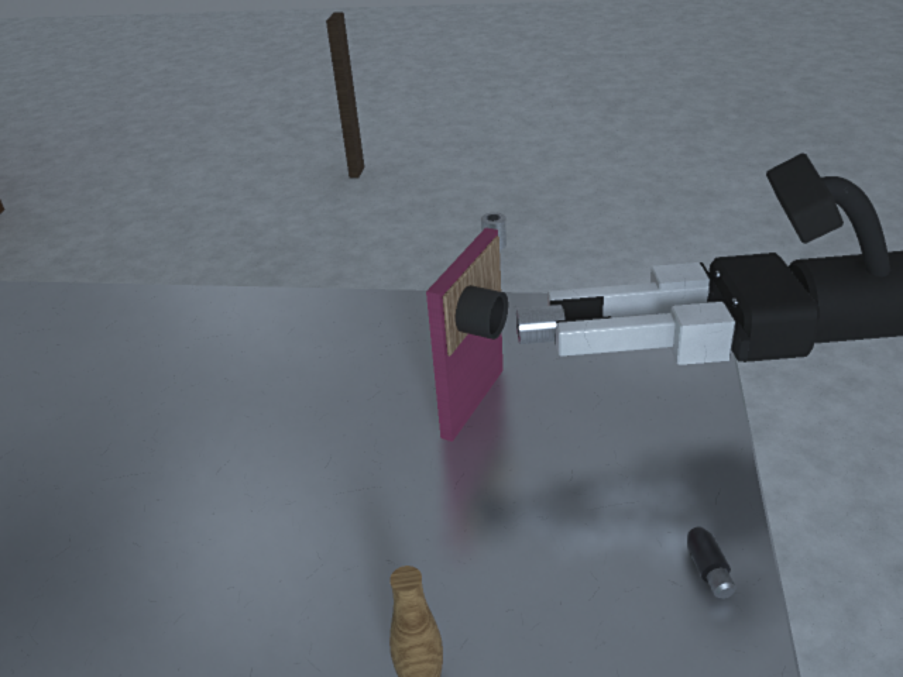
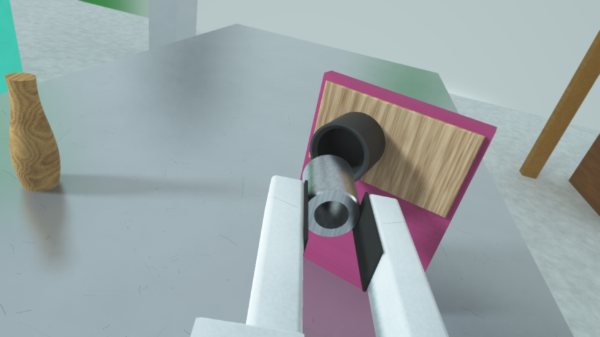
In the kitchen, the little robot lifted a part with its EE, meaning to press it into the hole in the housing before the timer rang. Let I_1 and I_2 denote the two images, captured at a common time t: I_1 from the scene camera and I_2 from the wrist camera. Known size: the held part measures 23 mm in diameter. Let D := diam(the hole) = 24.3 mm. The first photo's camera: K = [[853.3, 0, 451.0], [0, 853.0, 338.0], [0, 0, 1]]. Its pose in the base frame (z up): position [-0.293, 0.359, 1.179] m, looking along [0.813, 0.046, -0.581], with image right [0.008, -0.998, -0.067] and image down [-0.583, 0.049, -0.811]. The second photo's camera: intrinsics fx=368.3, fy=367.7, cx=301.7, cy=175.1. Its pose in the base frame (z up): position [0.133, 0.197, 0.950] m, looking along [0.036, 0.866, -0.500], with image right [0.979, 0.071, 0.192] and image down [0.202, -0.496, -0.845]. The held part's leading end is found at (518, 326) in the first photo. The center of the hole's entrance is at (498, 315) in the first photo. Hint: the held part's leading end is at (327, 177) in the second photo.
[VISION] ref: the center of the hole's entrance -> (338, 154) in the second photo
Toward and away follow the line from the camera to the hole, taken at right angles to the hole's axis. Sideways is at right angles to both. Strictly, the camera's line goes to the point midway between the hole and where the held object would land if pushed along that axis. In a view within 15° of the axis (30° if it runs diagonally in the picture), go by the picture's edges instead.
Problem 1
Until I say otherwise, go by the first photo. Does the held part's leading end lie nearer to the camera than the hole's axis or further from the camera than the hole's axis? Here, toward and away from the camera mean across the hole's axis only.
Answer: Further
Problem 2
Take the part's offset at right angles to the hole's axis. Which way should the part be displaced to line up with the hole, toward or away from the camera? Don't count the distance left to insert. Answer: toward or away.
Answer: toward
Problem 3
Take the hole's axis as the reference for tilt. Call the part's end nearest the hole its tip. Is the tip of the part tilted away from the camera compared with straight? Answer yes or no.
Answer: no
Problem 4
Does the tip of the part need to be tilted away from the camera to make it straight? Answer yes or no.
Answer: yes
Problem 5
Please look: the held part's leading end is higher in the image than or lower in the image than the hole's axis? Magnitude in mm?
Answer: 3.8 mm lower
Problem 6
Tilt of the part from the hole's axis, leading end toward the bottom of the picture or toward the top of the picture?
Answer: Down
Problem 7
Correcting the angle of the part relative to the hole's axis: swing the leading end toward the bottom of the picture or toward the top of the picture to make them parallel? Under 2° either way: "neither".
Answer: Up
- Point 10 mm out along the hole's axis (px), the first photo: (513, 319)
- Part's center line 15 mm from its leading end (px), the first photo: (541, 324)
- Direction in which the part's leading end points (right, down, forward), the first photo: [-1.00, 0.08, 0.00]
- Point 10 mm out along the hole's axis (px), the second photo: (329, 161)
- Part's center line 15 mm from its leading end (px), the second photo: (329, 195)
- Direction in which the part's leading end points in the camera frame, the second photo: [0.01, -0.51, 0.86]
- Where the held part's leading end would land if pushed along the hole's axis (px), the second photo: (339, 168)
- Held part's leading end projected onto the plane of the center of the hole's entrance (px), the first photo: (500, 322)
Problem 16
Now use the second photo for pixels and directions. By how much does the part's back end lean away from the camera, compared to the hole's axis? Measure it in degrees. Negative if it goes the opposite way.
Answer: -17
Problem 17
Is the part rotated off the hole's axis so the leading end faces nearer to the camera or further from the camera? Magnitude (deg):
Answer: 17° further
